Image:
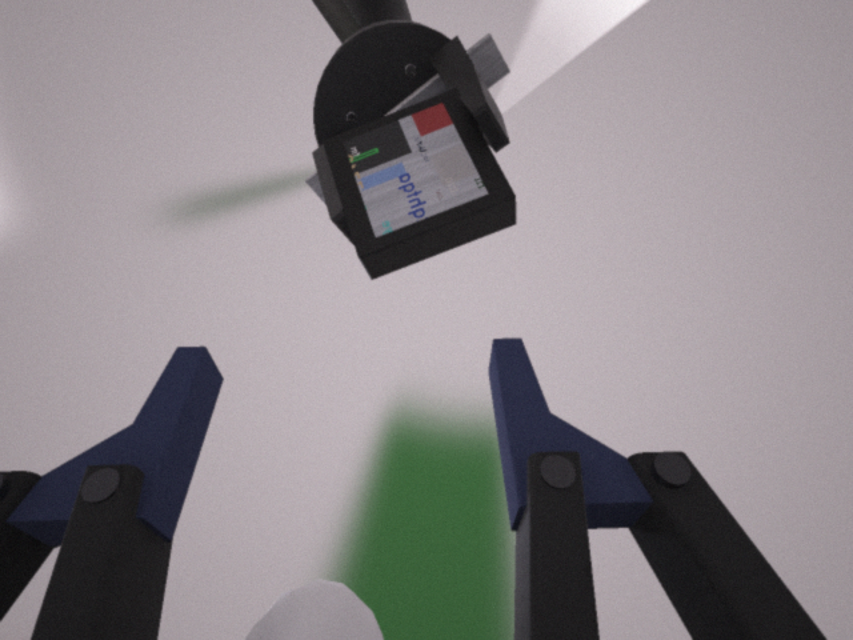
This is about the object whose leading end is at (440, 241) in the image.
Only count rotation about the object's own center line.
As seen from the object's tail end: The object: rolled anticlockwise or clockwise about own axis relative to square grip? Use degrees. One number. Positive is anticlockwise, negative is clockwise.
17

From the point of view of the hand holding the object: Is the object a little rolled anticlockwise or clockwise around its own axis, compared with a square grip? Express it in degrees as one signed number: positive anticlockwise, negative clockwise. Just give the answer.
17

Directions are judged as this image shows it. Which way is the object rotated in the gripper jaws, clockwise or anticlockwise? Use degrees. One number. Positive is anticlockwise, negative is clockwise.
-17

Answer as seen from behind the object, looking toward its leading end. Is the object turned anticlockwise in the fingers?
yes
